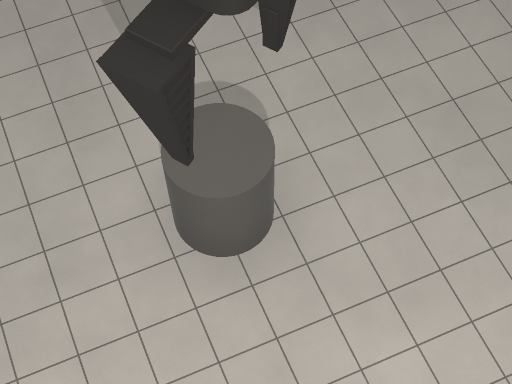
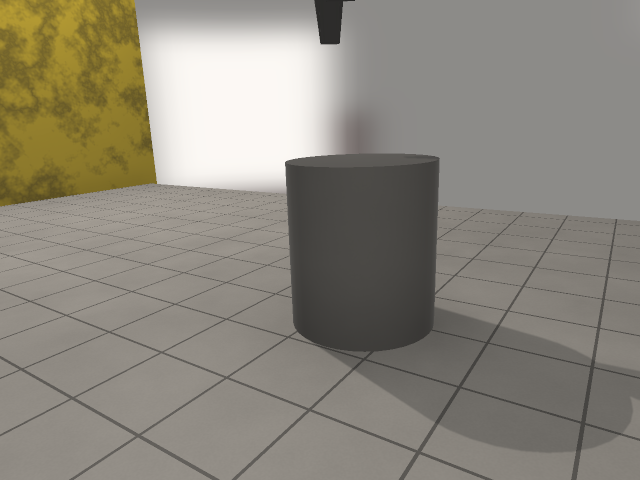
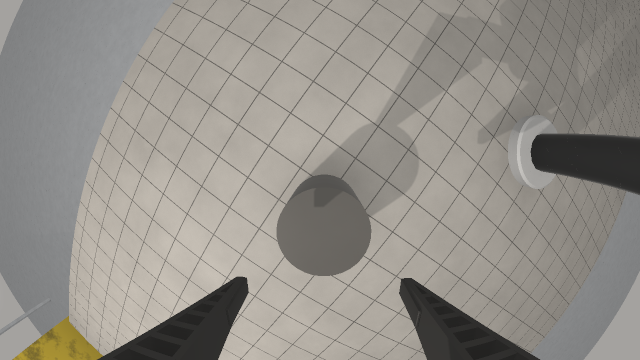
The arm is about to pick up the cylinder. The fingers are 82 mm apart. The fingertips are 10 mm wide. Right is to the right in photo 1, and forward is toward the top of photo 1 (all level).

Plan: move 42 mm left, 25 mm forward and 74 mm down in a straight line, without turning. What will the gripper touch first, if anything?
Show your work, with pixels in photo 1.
Path of the gripper's tip: [229, 99] to [168, 140]
Height above the table: 132 mm to 58 mm
Nothing is in the way.
Answer: Nothing
